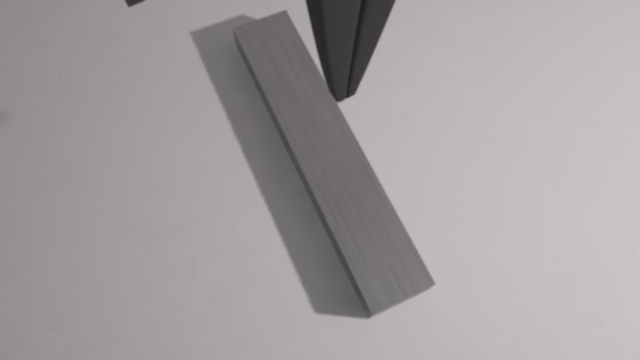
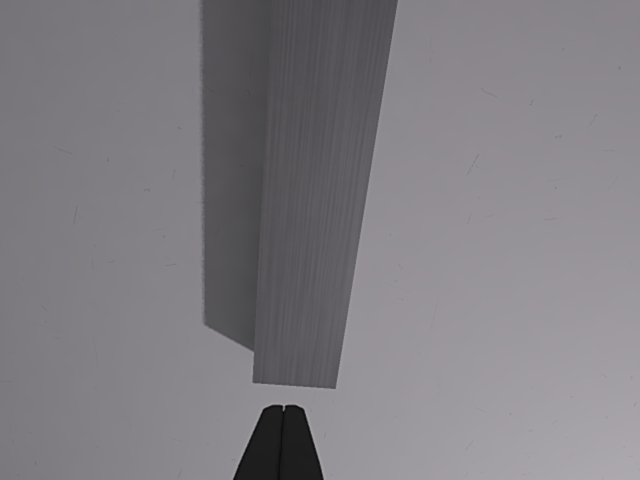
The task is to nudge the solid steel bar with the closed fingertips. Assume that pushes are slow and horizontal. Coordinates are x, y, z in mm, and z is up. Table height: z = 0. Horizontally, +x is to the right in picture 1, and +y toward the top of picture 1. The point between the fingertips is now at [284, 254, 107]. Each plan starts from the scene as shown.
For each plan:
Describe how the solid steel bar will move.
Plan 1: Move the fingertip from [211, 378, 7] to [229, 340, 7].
It slides along with almost no turn.
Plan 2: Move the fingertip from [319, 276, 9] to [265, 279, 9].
It slides along with almost no turn.
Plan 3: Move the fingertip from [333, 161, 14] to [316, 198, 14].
It slides along with almost no turn.
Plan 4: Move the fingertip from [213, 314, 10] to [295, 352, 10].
It slides, and turns clockwise by about 35° (seen from above).
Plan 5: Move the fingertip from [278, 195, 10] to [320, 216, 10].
It slides, and turns counterclockwise by about 15° (seen from above).
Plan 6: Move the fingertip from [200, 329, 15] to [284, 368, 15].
It slides, and turns clockwise by about 30° (seen from above).
